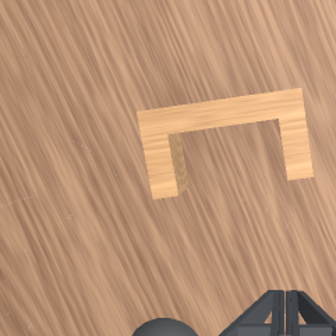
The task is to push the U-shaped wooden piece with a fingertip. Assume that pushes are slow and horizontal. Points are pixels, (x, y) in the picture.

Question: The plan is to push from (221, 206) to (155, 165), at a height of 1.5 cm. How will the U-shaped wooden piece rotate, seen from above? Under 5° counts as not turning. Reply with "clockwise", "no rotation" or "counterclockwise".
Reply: clockwise

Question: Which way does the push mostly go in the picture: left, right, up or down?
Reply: left
